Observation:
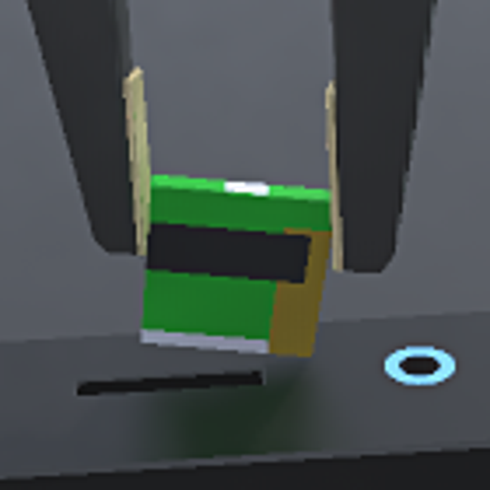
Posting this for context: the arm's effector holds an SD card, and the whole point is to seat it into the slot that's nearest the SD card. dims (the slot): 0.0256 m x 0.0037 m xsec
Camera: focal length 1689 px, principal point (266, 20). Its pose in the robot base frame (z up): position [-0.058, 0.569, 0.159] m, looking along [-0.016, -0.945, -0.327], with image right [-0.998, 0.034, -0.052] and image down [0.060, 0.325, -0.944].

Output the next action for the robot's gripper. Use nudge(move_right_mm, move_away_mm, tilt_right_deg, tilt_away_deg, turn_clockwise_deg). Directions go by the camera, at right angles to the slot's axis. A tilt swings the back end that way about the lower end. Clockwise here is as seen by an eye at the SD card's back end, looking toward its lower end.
nudge(-8.4, -3.5, -6, 22, -4)

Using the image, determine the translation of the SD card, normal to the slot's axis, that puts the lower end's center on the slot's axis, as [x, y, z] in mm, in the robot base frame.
[8.2, 3.8, 0.0]

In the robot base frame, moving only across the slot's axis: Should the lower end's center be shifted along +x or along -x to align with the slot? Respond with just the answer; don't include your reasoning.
+x

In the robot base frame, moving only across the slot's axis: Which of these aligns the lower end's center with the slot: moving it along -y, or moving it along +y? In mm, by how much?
3.8 mm +y

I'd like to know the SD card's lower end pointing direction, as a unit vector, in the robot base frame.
[0.12, -0.37, -0.92]

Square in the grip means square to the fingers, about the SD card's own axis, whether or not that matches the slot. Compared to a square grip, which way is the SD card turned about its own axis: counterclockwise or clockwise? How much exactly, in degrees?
11° counterclockwise

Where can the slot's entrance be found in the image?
(169, 381)

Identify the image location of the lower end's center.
(226, 344)

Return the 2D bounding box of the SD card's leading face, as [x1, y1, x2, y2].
[141, 331, 311, 358]

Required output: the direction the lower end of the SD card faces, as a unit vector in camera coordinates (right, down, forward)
[-0.09, 0.75, 0.65]

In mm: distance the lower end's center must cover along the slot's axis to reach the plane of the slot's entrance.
3.0 mm

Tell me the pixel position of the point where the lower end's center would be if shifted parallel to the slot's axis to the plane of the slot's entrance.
(228, 363)

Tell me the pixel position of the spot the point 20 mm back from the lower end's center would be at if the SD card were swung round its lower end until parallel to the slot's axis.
(218, 216)

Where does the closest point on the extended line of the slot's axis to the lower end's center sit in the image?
(167, 362)
